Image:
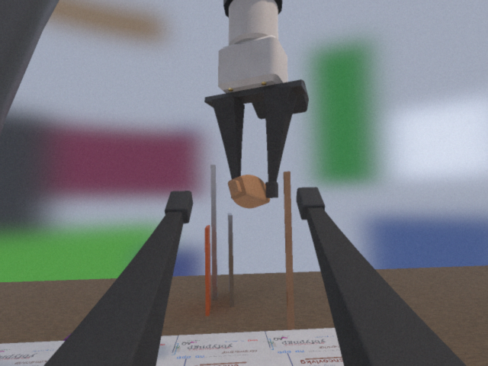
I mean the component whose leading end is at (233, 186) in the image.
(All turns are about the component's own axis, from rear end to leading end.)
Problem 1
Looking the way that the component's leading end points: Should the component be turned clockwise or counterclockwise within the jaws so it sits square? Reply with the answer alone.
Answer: Counterclockwise
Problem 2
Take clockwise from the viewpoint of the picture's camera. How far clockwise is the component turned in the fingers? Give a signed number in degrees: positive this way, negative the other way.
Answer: -18
